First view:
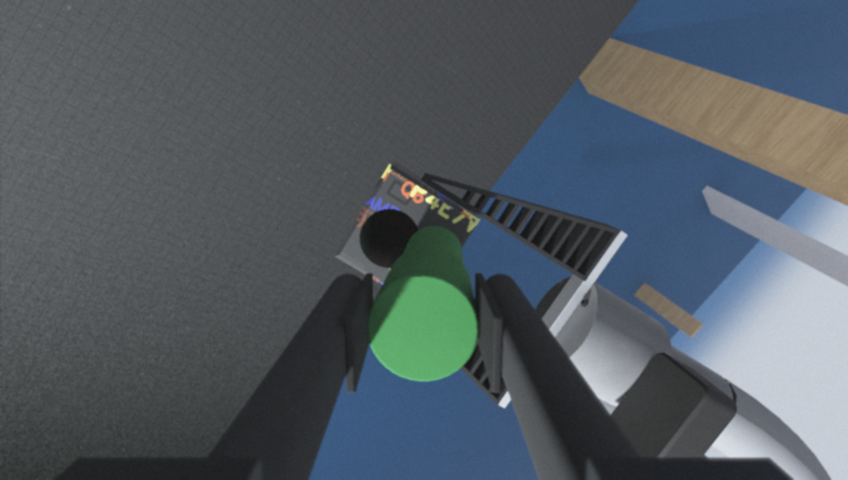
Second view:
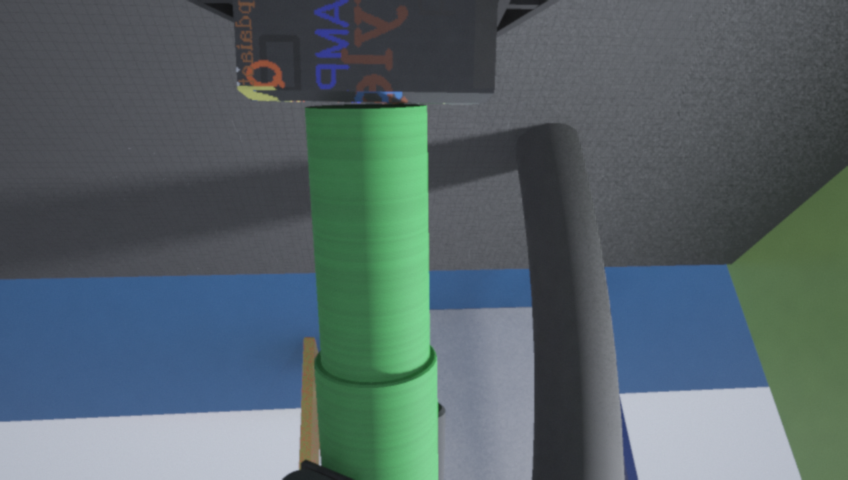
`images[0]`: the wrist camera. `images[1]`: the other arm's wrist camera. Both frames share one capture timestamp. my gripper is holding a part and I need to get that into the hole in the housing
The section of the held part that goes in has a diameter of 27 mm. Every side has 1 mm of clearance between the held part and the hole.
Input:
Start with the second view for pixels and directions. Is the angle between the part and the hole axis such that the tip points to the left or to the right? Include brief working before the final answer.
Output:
Tip at (366, 106)
50 mm back along its center line: (374, 314)
If it were straight, that would be at (368, 318)
The difference has a component of 6.0 px to the right
At about 4.13 px/mm, that's 6.0 / 4.13 = 1.5 mm
Its back end leans asin(1.5 / 50) = 2° that way, so its tip points to the left
So: Left
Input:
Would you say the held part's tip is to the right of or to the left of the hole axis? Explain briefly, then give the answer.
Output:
Tip at (366, 106), hole at (394, 103)
Gap along the axis ≈ 0.8 mm
Pushed straight in, it lands at (366, 102)
Its miss has a component of 27.7 px to the left
Scale that way ≈ 4.16 px/mm
Offset = 27.7 / 4.16 = 6.7 mm
So: Left
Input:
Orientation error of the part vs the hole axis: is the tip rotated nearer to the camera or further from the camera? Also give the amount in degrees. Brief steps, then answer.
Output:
If it were straight, the part would be seen about 90° from end-on
It's seen about 92° from end-on
Its back end leans 92 - 90 = 2° further from the camera, so its tip points nearer to the camera
So: Nearer, 2 degrees
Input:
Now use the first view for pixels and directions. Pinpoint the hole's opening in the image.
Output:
(389, 238)
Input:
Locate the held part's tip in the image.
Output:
(433, 253)
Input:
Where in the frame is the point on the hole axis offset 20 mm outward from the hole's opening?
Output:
(386, 246)
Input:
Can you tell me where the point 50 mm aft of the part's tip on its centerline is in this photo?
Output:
(429, 280)
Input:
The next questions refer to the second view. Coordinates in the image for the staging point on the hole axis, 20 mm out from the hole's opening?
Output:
(393, 180)
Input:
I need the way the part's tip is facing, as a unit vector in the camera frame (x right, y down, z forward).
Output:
[-0.01, -0.97, -0.26]
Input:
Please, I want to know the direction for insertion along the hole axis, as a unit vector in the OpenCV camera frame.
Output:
[0.01, -0.98, -0.22]
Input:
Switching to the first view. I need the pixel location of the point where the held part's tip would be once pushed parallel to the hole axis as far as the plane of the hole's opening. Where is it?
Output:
(433, 253)
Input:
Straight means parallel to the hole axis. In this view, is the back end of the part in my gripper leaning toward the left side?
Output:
Yes
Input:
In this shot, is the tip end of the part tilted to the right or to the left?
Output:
It's tilted to the right.
